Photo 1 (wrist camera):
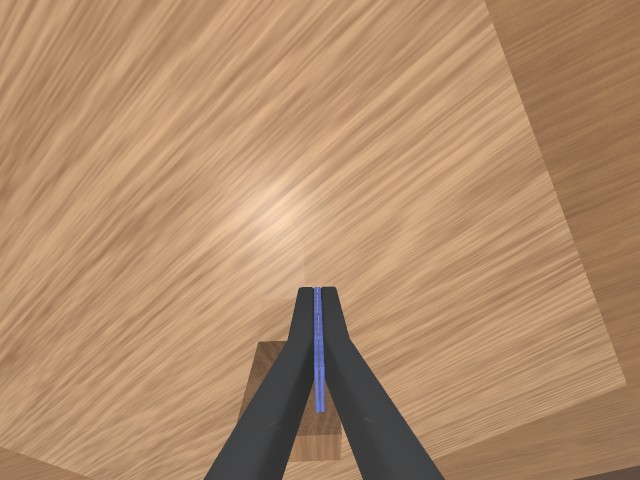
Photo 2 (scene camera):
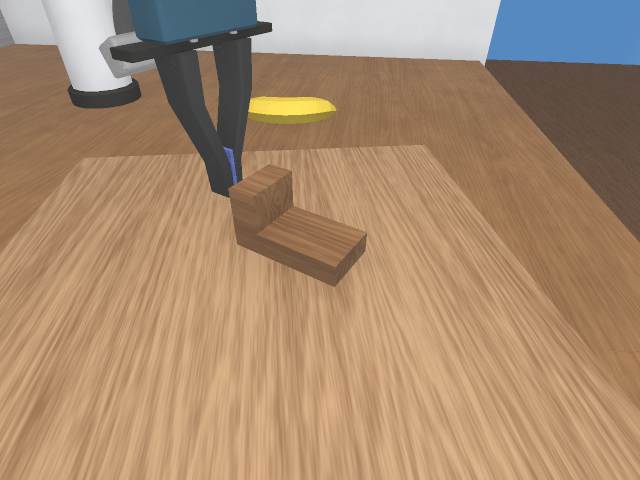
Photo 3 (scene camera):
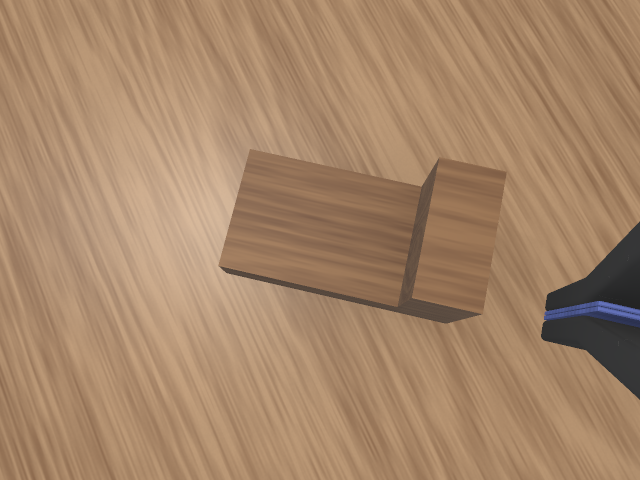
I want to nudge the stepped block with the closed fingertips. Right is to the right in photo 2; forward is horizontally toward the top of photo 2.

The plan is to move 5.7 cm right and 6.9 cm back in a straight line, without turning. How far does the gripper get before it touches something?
About 3.0 cm
